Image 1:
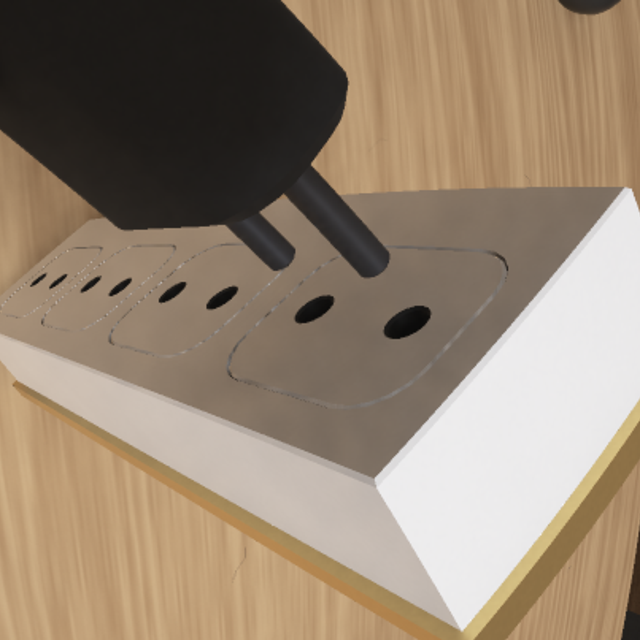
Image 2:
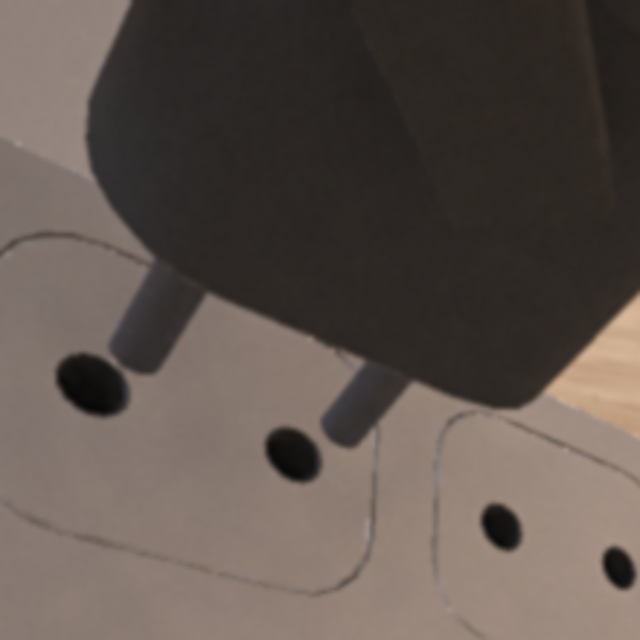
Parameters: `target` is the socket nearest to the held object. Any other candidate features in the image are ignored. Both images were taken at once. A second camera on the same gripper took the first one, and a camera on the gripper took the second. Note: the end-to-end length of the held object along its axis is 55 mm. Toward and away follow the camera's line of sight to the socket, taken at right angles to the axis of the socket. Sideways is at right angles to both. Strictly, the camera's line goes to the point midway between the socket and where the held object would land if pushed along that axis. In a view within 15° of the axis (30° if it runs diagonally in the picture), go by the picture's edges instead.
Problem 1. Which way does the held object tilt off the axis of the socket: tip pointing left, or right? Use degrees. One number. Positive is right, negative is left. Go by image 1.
11

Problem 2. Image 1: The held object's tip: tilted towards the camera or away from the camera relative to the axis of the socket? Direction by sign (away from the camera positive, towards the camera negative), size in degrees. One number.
7

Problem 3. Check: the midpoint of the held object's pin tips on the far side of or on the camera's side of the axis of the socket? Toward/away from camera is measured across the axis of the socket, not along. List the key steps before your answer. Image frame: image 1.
Image 1: tip at (327,263), socket at (357,314)
Image 2: tip at (242,398), socket at (200,422)
Let g be the gap along the axis, d the offset away from image 1's camera, and s the offset to the right in image 1
s ≈ 0.1 mm
In image 1 it looks 7.5 mm out along the axis: 0.89 g + 0.45 d = 7.5
In image 2 it looks 1.0 mm across the axis (down is positive): 1.0 d = 1.0
Solving: g = 7.9 mm, d = 1.0 mm
Final answer: Far side
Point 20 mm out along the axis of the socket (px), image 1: (279,186)
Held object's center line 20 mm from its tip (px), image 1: (220,154)
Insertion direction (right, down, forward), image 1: [0.56, 0.69, 0.46]
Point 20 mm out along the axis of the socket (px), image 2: (294,330)
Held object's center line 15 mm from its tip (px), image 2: (317,292)
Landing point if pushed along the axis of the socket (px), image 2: (208,430)
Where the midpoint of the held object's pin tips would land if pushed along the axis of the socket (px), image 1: (356,311)
